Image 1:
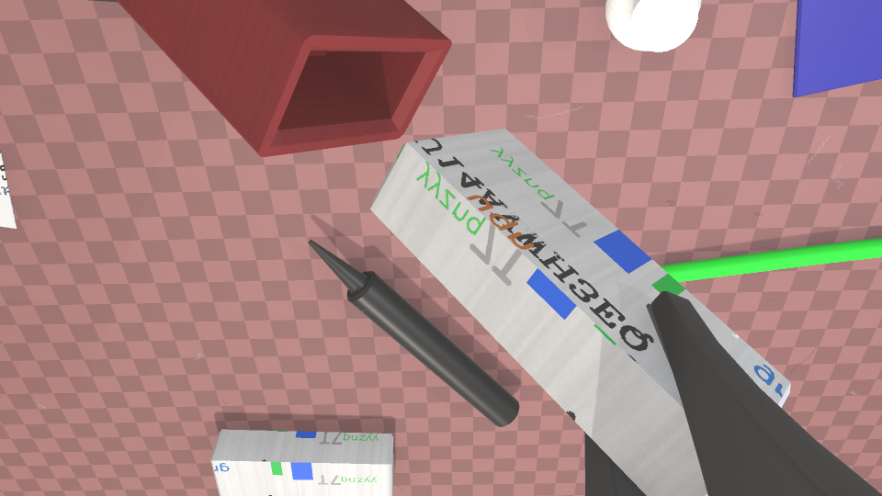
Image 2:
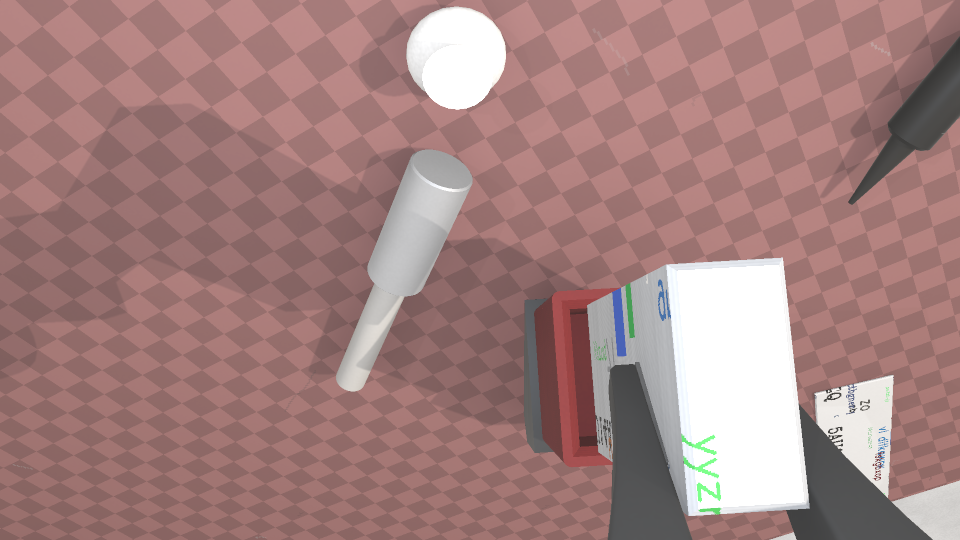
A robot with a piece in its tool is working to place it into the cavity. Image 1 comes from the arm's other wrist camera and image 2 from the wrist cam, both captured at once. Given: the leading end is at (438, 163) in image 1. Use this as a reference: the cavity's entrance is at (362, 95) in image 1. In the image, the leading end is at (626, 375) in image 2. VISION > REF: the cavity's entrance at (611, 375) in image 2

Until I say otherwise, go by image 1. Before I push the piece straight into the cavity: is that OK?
Yes. It's lined up and straight, so guide it straight in.

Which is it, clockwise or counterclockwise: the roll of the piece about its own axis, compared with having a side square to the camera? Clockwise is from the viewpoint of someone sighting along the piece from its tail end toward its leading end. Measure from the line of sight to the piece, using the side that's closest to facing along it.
counterclockwise
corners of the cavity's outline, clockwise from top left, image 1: (316, 57), (432, 57), (397, 124), (282, 137)
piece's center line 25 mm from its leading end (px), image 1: (540, 260)
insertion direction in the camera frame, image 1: [-0.67, -0.67, 0.32]
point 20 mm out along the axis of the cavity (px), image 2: (629, 376)
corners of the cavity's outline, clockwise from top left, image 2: (570, 308), (641, 304), (652, 443), (580, 447)
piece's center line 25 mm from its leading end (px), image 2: (656, 377)
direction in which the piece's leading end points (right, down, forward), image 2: [-0.01, 0.12, 0.99]
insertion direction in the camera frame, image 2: [-0.01, 0.12, 0.99]
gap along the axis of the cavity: 0.020 m
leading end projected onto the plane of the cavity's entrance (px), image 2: (608, 374)
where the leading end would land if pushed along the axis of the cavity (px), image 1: (364, 92)

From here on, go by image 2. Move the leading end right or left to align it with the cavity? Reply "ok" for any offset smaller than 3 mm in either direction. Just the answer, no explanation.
ok

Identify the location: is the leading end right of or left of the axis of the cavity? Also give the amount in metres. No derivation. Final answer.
0.001 m left
